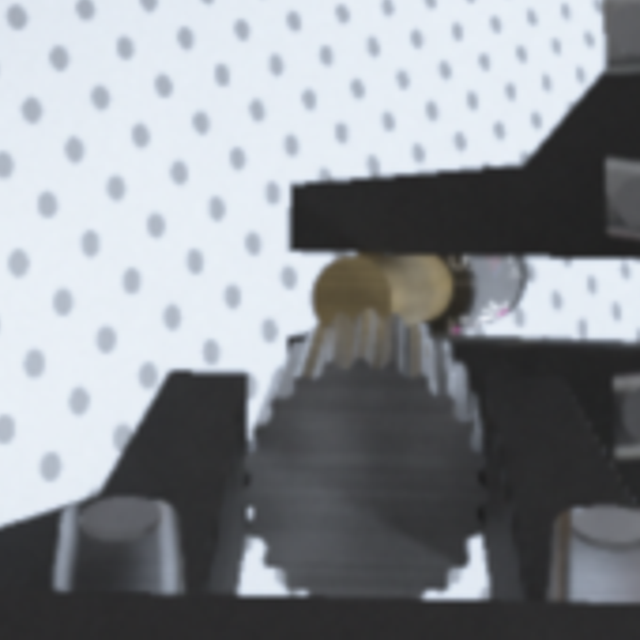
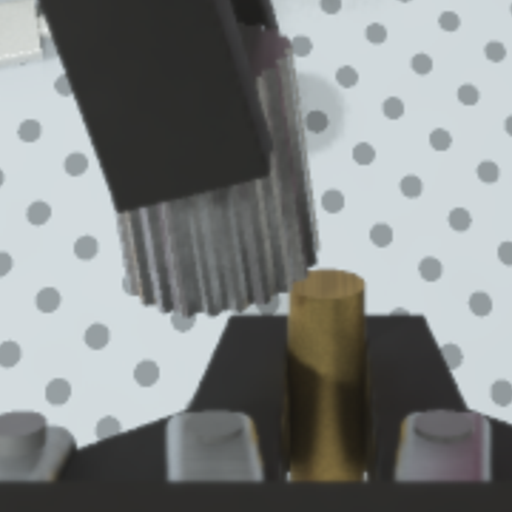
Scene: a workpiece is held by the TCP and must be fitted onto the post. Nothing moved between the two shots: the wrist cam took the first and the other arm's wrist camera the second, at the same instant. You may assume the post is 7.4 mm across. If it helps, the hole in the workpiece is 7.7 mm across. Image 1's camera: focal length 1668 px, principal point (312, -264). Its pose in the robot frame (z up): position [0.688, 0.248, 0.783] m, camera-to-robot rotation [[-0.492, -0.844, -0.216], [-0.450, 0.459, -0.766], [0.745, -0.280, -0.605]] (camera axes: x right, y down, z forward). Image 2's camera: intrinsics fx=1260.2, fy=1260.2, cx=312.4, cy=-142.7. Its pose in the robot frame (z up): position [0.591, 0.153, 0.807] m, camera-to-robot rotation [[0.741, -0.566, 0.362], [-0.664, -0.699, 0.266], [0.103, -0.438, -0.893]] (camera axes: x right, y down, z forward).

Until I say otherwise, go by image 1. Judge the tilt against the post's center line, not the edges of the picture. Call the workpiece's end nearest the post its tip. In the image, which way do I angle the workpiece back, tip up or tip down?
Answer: Tip down
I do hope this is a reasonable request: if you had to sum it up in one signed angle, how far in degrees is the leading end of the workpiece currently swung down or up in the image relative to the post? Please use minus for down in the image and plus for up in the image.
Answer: +7°
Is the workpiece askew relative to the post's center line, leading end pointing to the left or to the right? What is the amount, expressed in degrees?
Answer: Left, 9 degrees
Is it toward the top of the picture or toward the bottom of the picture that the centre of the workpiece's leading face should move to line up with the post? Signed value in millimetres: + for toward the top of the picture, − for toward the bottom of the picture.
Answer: +10
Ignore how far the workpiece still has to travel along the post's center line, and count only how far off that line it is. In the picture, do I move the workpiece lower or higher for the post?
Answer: Move it higher in the picture.
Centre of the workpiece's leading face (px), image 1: (371, 420)
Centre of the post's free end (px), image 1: (351, 298)
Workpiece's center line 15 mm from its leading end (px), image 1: (366, 467)
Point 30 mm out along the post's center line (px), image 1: (269, 314)
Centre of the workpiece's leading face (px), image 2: (224, 261)
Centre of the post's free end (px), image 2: (326, 283)
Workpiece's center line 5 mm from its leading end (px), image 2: (216, 213)
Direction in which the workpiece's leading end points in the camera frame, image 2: [0.13, 0.97, 0.21]
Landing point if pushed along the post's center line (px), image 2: (224, 293)
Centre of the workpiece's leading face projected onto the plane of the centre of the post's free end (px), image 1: (377, 416)
